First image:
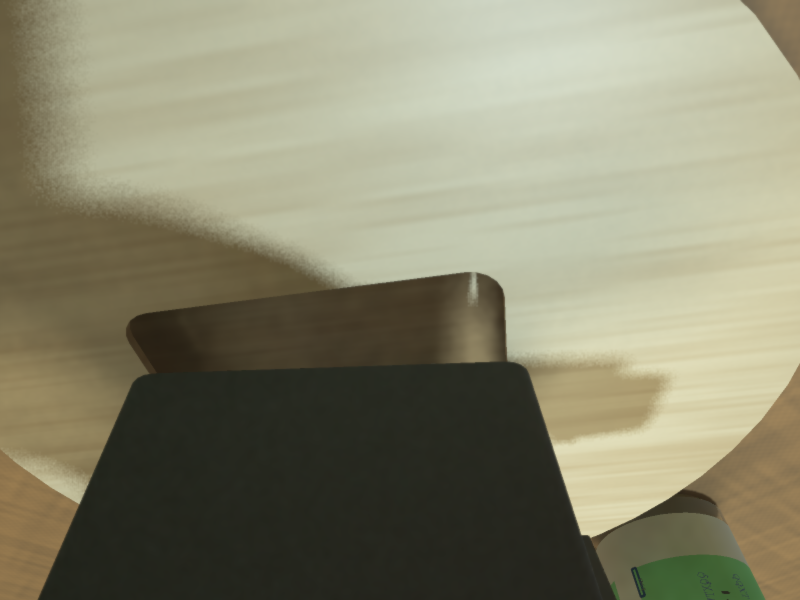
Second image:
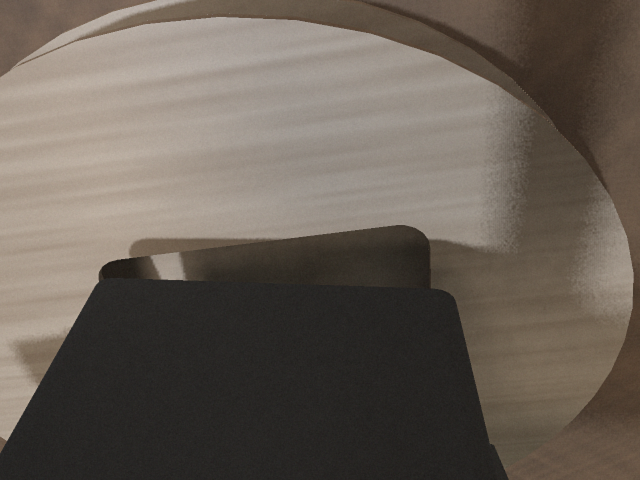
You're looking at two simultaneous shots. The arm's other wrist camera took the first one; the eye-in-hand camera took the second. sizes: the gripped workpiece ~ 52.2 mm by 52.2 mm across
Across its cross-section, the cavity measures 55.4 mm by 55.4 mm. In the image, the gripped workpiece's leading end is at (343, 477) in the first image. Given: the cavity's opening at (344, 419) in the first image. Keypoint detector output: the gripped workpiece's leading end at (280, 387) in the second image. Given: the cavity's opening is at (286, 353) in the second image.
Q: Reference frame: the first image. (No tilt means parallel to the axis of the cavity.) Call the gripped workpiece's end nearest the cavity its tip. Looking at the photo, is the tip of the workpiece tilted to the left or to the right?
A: To the left.
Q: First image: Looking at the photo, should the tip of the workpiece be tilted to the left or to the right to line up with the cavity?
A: To the right.
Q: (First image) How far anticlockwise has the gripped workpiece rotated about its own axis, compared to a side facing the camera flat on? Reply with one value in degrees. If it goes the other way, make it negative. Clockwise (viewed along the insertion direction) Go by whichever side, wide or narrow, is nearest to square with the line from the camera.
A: 4
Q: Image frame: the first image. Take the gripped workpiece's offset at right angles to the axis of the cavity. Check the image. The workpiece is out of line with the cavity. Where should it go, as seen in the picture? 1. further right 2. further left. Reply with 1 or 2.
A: 2
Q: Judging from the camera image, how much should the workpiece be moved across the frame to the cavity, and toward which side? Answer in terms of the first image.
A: 0.7 mm toward the left
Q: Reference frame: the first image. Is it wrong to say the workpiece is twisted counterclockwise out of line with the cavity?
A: Yes
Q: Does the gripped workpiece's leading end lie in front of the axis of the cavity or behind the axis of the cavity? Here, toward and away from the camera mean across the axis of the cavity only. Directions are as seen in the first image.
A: behind
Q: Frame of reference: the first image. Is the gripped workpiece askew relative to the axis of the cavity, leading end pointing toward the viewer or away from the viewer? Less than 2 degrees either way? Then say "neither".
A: neither
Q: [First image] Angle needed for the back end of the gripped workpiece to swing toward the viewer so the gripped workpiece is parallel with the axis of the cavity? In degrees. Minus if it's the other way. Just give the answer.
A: -1
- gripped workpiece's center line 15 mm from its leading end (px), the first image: (341, 572)
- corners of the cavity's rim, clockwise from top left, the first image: (112, 317), (503, 267), (512, 492), (242, 515)
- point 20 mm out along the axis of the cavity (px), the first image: (334, 532)
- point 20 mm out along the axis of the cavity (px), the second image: (280, 454)
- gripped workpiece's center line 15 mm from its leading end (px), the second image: (270, 473)
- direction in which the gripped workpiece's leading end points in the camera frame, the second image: [0.05, -0.62, 0.78]
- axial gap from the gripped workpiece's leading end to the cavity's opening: 9.5 mm
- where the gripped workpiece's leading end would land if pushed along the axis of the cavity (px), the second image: (283, 344)
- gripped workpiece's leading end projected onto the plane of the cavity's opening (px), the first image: (347, 428)
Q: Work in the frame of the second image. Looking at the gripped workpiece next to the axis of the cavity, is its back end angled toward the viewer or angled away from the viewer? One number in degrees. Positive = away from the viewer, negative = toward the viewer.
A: 1
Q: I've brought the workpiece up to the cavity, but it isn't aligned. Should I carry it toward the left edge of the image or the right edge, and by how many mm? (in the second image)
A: The right edge, 0.6 mm
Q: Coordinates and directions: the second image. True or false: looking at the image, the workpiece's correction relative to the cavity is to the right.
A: True
